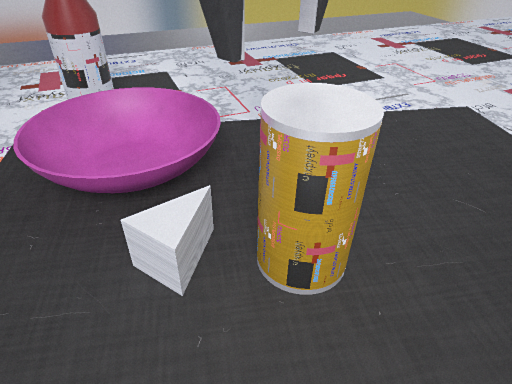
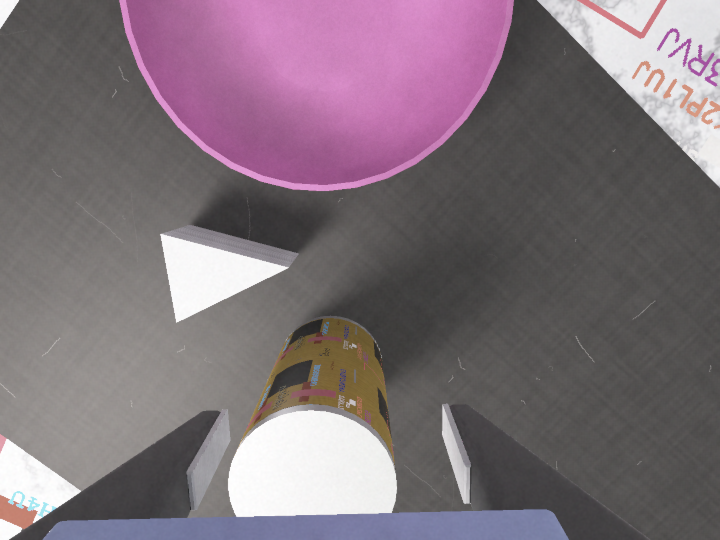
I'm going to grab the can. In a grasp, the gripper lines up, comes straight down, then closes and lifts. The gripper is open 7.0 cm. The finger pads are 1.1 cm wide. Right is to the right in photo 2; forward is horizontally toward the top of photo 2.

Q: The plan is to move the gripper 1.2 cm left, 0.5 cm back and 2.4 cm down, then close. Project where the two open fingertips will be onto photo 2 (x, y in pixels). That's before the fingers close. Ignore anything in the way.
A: (216, 405) and (400, 401)

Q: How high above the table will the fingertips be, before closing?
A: 12.1 cm

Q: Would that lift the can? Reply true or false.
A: false

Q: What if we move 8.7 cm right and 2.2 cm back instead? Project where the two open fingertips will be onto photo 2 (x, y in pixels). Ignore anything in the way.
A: (491, 483) and (698, 478)

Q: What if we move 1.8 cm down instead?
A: (242, 398) and (433, 394)

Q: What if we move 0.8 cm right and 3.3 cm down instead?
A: (272, 382) and (449, 377)

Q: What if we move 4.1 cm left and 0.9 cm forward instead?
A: (102, 399) and (317, 393)

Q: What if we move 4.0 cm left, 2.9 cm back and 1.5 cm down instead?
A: (137, 475) and (325, 471)

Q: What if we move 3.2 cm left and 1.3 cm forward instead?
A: (128, 388) and (344, 382)

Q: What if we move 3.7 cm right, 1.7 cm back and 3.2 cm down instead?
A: (345, 422) and (519, 418)
